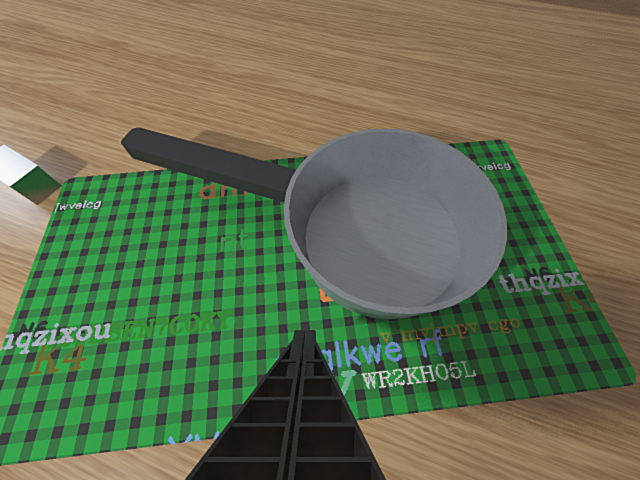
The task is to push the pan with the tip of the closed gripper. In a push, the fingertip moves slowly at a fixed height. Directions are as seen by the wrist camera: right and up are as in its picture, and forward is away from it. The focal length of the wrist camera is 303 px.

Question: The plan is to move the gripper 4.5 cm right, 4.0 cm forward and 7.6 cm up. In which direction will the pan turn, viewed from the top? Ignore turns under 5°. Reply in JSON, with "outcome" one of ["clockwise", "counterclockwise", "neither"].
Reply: {"outcome": "neither"}

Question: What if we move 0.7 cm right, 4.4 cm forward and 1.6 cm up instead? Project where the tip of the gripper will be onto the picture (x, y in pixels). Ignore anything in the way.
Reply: (318, 296)

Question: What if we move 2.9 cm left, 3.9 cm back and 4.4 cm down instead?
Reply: (231, 476)

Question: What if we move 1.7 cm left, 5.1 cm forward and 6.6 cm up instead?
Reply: (285, 225)

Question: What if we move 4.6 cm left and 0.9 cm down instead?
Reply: (221, 357)

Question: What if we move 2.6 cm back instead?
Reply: (302, 358)

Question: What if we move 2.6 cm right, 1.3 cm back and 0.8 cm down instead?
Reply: (354, 365)

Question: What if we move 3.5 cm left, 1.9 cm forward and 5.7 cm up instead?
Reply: (249, 238)

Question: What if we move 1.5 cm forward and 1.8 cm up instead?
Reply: (306, 301)
